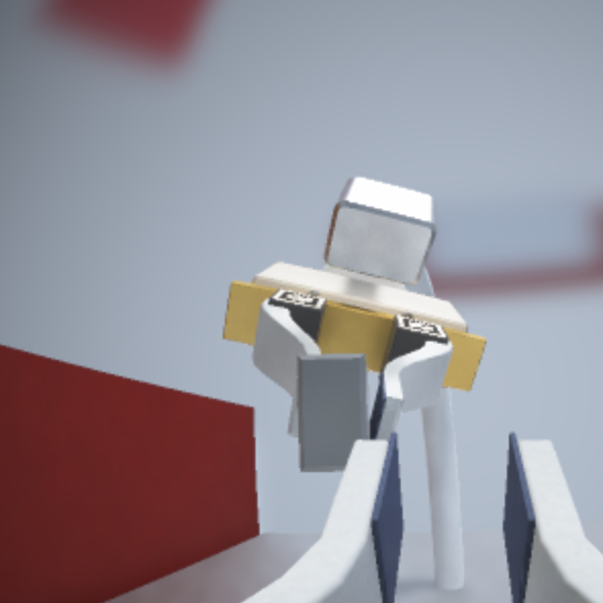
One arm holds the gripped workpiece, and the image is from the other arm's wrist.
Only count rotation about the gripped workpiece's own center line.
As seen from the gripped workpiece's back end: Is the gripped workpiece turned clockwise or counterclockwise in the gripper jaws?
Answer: Clockwise
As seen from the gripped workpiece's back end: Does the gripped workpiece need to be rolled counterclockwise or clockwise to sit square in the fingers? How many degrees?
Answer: 13° counterclockwise
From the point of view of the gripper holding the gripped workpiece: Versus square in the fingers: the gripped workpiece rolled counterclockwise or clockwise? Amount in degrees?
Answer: 13° clockwise
